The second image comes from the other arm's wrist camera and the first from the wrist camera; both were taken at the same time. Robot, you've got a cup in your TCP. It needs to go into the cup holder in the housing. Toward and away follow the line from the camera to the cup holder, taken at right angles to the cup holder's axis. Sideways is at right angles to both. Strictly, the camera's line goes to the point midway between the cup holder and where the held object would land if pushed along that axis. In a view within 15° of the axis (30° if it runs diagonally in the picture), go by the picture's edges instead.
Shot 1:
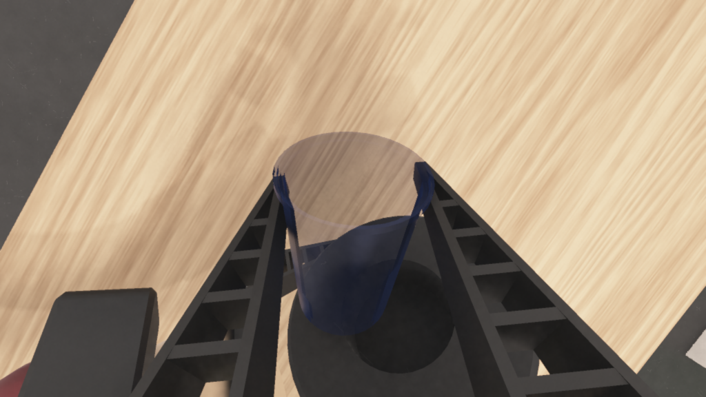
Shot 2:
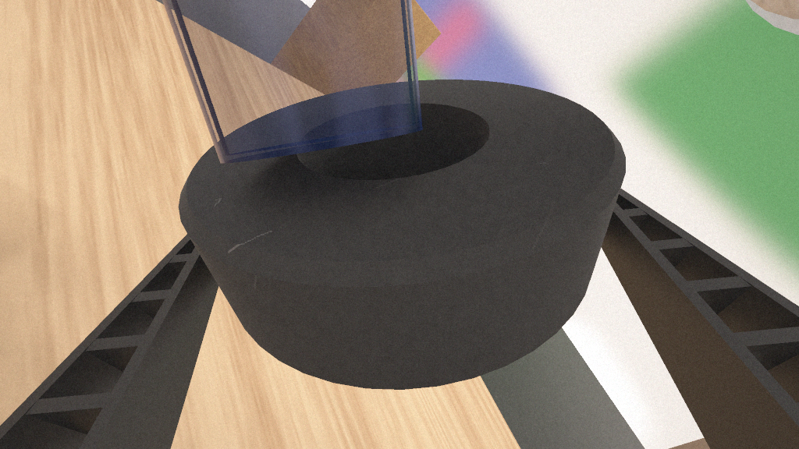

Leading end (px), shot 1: (343, 291)
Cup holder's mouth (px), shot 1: (395, 309)
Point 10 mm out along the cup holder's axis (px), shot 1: (392, 298)
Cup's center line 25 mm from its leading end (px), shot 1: (347, 251)
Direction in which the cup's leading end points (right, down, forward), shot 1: [-0.07, 0.75, 0.65]
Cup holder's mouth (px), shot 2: (392, 133)
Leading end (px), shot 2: (326, 144)
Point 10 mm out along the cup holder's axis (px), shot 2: (386, 87)
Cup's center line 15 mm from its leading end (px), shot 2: (306, 51)
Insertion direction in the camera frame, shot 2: [0.10, 0.80, 0.59]
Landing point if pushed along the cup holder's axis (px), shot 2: (333, 173)
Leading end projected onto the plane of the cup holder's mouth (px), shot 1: (347, 297)
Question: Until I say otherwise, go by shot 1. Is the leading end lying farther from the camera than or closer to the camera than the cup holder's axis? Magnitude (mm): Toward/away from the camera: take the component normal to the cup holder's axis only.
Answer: 14 mm farther
